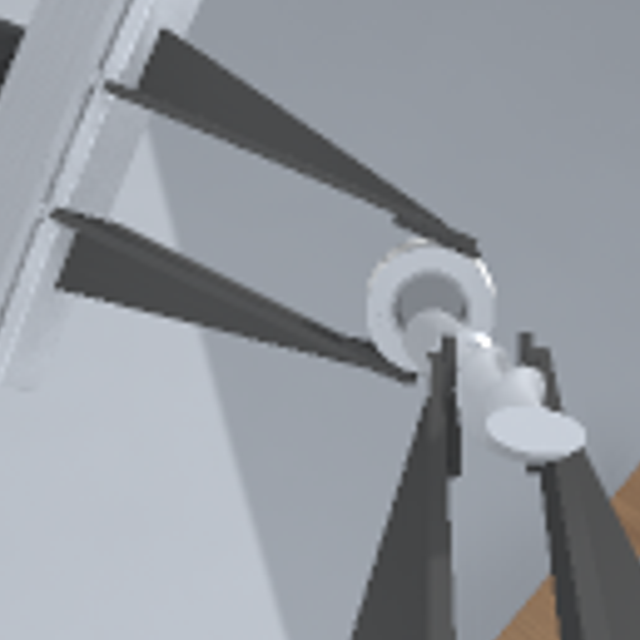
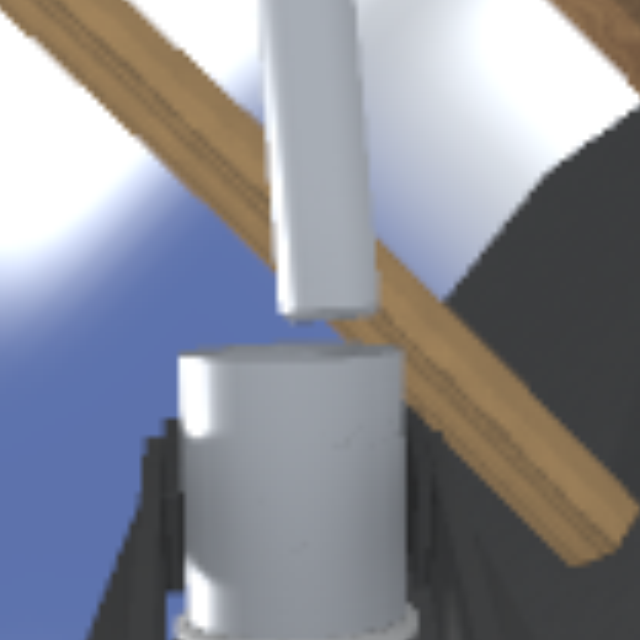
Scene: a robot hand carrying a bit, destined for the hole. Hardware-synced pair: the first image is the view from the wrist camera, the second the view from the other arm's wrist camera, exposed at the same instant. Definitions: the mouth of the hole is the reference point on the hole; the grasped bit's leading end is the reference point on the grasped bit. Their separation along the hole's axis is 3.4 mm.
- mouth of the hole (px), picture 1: (430, 311)
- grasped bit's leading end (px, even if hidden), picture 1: (431, 338)
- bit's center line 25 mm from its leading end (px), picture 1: (444, 350)
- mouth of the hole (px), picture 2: (290, 351)
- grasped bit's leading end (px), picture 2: (330, 319)
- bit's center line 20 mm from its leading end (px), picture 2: (317, 149)
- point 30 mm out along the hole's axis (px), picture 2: (283, 89)
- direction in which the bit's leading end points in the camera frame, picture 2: [0.07, 0.99, 0.11]
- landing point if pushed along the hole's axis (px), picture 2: (330, 348)
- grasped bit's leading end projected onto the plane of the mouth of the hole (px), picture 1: (431, 337)
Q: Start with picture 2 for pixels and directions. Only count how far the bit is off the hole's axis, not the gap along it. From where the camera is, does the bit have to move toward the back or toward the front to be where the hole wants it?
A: front
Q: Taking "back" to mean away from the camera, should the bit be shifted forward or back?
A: forward
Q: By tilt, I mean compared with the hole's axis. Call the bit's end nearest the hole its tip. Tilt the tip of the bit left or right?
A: Left
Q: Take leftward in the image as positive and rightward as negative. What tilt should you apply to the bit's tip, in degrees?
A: 3°
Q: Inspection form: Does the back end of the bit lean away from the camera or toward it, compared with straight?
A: The back end leans 5° away from the camera.
